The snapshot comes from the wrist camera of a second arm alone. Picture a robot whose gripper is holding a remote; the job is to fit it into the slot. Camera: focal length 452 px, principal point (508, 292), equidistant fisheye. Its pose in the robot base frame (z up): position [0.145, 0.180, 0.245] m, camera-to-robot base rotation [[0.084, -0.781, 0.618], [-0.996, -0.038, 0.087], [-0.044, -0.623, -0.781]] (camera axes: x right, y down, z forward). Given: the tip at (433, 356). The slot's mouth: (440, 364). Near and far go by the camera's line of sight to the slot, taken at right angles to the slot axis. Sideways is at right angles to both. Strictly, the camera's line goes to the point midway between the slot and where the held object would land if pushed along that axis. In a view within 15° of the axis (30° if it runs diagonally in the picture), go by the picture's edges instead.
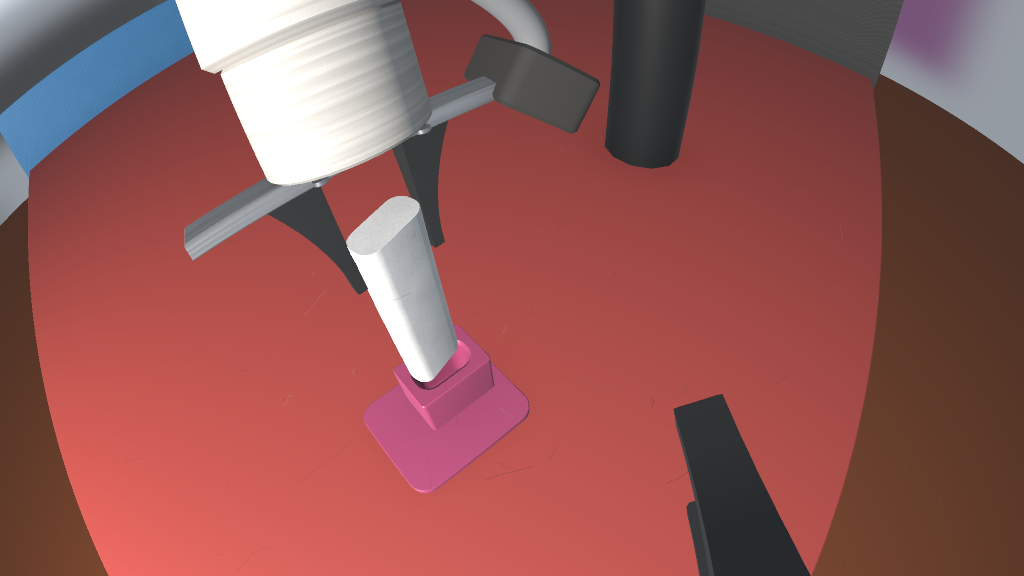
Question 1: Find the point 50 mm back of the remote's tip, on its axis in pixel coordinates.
(412, 301)

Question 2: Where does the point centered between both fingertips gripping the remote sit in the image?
(399, 265)

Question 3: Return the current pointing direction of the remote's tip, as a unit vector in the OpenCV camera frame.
[0.05, 0.59, 0.80]

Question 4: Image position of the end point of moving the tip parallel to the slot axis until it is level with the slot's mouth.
(436, 364)

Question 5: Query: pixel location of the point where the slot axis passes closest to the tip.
(438, 356)

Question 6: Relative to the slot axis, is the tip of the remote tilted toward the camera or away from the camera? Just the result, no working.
Away

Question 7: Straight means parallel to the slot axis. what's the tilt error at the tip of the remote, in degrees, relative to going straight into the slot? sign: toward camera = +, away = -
-2°

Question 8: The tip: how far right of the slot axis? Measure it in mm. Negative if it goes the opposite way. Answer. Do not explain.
-2.2

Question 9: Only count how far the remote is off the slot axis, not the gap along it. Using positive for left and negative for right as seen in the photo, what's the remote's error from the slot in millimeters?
+2.2 mm

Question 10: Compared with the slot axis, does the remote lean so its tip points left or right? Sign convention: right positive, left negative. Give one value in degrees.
1

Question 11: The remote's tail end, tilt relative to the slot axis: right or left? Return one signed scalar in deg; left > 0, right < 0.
1

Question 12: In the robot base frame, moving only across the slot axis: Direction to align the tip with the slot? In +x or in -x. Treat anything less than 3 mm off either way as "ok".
ok

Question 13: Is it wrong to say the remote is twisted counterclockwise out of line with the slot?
No

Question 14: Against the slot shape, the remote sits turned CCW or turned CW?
CCW

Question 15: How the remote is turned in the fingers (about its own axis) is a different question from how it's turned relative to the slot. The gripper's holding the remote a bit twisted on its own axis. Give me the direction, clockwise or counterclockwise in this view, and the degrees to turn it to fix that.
Clockwise, 17°

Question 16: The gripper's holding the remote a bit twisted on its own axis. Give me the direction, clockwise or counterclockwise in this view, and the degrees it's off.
Counterclockwise, 17°

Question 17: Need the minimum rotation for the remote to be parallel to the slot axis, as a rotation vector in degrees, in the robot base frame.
[0, 2, 0]

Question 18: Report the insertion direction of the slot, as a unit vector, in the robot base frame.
[0.00, 0.00, -1.00]
